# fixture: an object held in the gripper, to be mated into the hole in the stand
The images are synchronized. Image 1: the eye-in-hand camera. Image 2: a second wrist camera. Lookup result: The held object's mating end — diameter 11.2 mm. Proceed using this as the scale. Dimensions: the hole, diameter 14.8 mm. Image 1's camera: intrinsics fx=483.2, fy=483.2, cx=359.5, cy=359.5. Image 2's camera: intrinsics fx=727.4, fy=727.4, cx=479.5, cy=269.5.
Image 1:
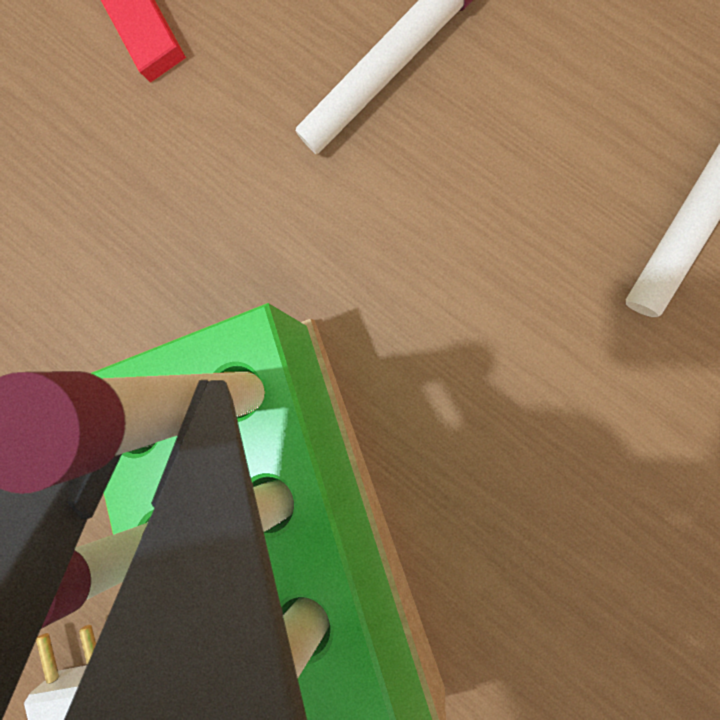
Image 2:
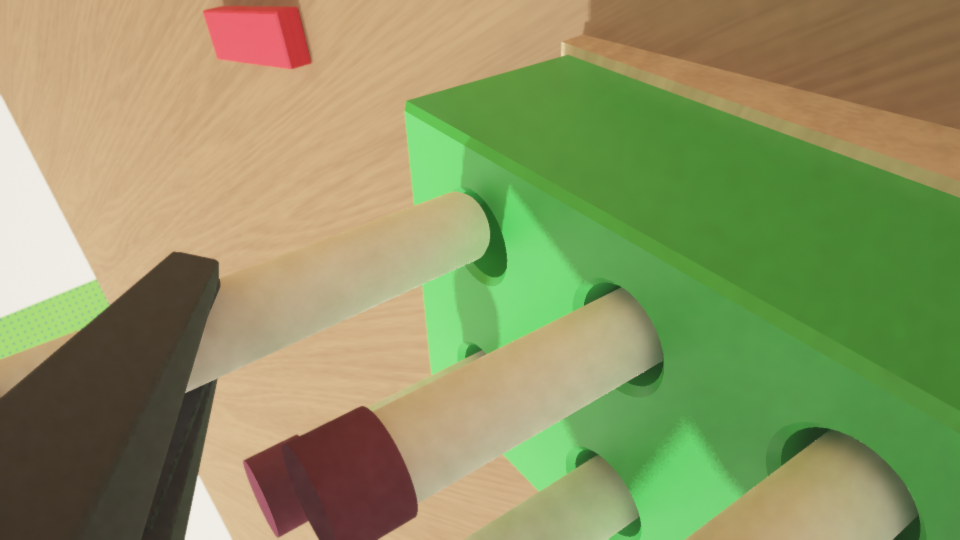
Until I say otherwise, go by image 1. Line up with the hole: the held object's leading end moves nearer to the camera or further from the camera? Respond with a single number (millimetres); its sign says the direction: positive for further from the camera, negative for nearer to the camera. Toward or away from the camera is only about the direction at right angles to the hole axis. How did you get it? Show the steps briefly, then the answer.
Image 1: leading end at (245, 392), hole at (234, 391)
Image 2: leading end at (467, 224), hole at (475, 237)
Let g be the gap along the axis, d the offset away from image 1's camera, and s the offset downward in image 1
s ≈ -0.2 mm
In image 1 it looks -2.9 mm out along the axis: 0.44 g + 0.9 d = -2.9
In image 2 it looks 0.4 mm out along the axis: 0.88 g + 0.41 d - 0.22 s = 0.4
Solving: g = 2.5 mm, d = -4.4 mm
So: 4.4

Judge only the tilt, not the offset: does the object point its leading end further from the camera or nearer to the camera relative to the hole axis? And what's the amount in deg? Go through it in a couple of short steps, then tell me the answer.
If it were straight, the object would be seen about 25° from end-on
It's seen about 18° from end-on
Its tail end leans 25 - 18 = 7° nearer to the camera, so its leading end points further from the camera
So: 7° further

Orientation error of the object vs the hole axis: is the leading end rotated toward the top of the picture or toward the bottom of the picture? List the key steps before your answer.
Leading end at (245, 392)
50 mm back along its center line: (151, 409)
If it were straight, that would be at (119, 378)
The difference has a component of 26.9 px toward the bottom of the picture
At about 5.95 px/mm, that's 26.9 / 5.95 = 4.5 mm
Its tail end leans asin(4.5 / 50) = 5° that way, so its leading end points toward the top of the picture
So: Up

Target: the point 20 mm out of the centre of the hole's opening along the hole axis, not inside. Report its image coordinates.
(196, 387)

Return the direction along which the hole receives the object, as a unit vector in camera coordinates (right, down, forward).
[0.20, 0.11, 0.97]

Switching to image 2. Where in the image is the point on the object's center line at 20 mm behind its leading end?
(360, 268)

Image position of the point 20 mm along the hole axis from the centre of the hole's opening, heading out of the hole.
(365, 281)

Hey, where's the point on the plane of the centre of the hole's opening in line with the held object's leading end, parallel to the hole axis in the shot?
(480, 219)

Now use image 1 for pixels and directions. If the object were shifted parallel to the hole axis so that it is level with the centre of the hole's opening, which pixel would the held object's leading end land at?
(249, 392)

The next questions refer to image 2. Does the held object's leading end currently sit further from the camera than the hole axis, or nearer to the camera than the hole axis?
Nearer

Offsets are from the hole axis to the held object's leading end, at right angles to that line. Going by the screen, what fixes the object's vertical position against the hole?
Bring it lower
